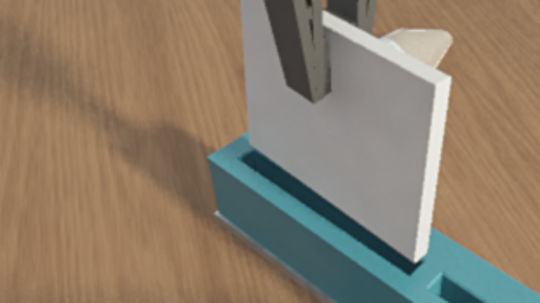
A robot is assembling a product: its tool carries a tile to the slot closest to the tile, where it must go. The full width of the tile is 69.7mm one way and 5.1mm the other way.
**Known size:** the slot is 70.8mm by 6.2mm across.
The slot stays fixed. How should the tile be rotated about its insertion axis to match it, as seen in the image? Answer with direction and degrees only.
counterclockwise 2 degrees

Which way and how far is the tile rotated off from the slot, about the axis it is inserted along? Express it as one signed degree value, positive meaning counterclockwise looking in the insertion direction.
-2°

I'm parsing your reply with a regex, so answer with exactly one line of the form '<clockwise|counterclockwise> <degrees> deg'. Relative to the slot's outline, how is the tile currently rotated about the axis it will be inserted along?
clockwise 2 deg

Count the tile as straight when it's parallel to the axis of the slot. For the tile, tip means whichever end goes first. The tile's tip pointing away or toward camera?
toward

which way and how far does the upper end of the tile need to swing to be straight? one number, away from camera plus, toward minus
-3°

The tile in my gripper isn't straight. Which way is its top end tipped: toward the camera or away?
Away from the camera.

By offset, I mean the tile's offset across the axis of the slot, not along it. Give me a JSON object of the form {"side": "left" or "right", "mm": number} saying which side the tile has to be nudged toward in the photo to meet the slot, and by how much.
{"side": "left", "mm": 2}

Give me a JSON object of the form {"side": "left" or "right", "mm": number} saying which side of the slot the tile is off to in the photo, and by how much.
{"side": "right", "mm": 2}

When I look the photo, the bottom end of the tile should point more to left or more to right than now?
right

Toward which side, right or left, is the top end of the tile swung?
right

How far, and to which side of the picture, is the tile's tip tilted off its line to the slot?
3° to the left
